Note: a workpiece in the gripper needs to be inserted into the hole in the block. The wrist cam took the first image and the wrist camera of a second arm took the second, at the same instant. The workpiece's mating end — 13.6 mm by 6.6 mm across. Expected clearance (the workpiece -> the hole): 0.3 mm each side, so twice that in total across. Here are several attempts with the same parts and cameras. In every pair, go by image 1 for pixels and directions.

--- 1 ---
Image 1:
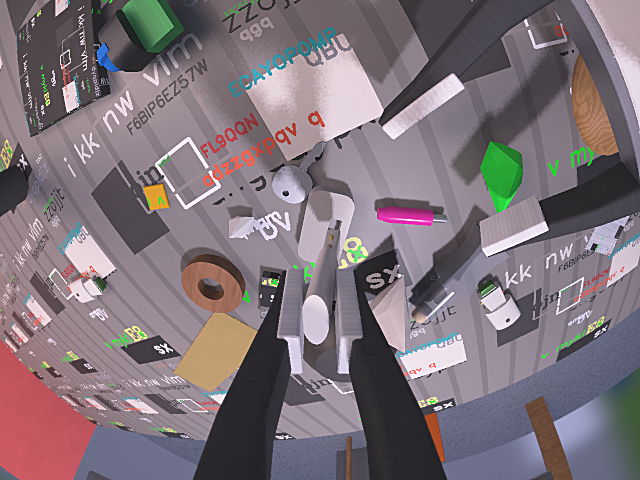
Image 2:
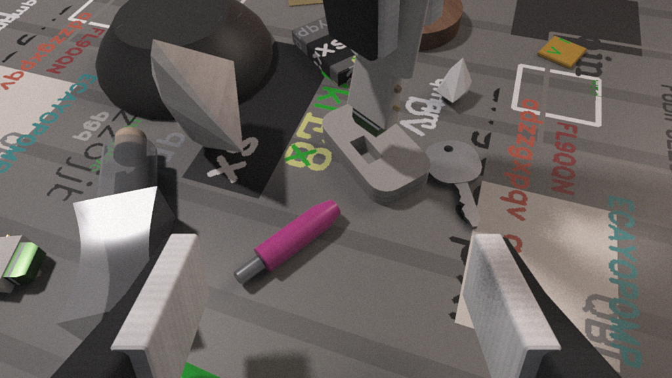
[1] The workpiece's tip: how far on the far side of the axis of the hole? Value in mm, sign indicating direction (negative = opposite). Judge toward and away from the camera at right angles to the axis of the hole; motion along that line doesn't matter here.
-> -2
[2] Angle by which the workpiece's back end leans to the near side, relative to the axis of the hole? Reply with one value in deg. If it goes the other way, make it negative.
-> 0
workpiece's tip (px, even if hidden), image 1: (334, 239)
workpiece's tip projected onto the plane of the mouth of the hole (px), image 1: (334, 226)
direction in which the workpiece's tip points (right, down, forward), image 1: [0.16, -0.51, 0.85]
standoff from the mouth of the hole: 15 mm

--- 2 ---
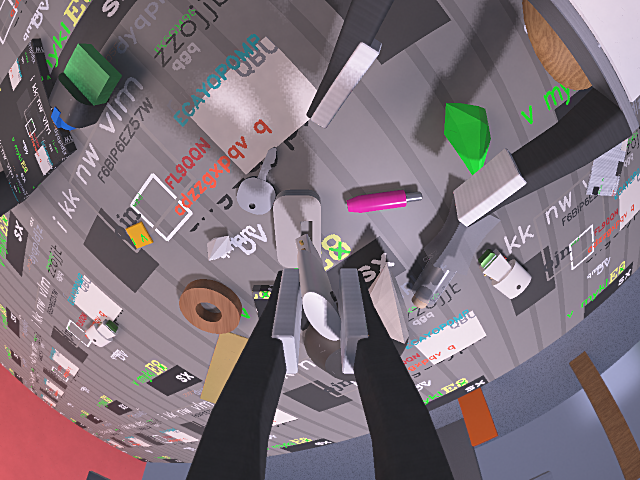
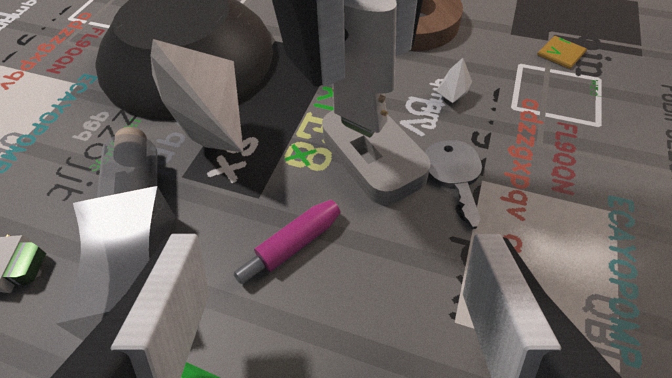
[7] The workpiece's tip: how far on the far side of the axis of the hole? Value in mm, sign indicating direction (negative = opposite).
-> +2
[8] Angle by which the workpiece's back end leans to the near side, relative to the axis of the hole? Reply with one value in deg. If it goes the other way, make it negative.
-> +6
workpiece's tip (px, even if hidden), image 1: (307, 245)
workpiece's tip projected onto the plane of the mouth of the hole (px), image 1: (308, 234)
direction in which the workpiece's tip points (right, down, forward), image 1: [-0.13, -0.43, 0.90]
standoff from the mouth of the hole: 12 mm

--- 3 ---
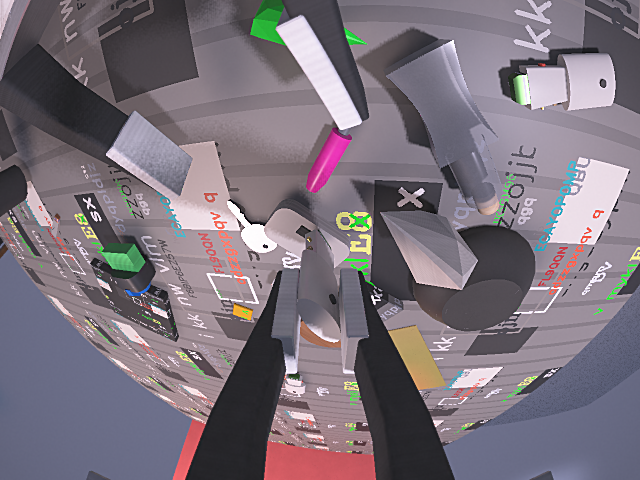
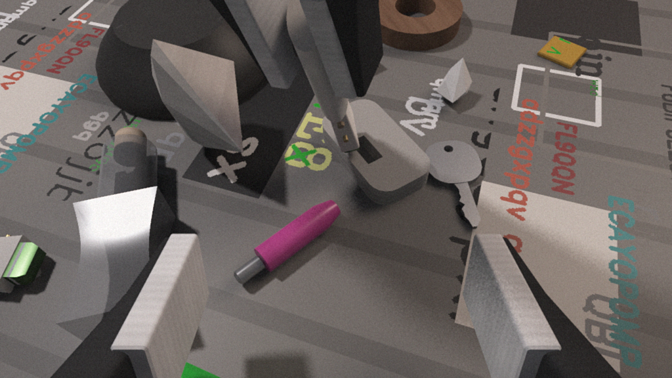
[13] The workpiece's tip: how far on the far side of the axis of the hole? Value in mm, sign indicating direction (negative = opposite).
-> -1
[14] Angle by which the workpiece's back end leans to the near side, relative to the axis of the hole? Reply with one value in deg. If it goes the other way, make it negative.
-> +12
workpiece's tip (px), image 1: (320, 239)
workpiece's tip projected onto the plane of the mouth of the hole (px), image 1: (320, 236)
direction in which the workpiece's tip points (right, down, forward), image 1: [0.00, -0.51, 0.86]
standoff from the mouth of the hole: 2 mm
